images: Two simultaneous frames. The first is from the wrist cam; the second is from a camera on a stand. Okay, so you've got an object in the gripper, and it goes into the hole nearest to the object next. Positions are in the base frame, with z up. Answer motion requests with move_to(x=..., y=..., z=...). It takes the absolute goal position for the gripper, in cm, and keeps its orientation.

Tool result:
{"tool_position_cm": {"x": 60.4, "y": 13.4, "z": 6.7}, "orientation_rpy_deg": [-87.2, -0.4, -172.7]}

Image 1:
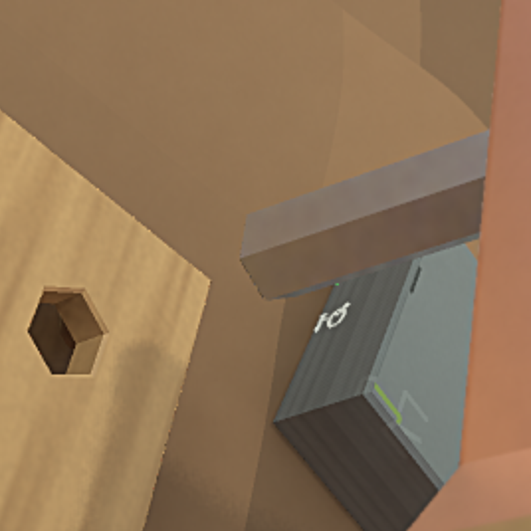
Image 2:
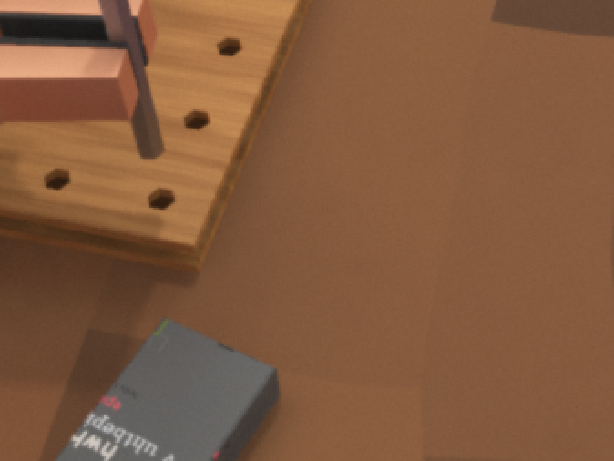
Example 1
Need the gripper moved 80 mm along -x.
move_to(x=52.4, y=13.4, z=6.7)

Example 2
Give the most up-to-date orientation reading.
[-87.2, -0.4, -172.7]

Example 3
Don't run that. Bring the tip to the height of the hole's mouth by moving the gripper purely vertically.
move_to(x=60.4, y=13.4, z=4.8)
